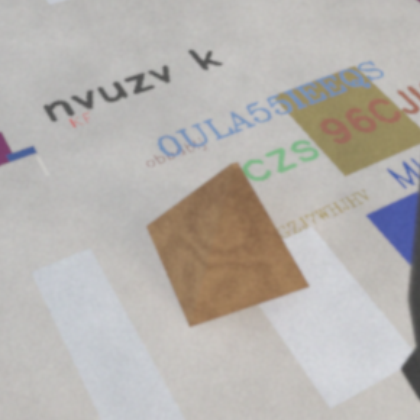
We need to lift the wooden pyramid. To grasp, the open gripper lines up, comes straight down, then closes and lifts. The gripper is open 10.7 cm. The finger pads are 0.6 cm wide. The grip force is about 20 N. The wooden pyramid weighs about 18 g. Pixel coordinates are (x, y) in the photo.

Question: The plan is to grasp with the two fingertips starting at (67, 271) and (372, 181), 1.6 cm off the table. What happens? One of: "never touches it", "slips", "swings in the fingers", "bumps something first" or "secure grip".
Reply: secure grip
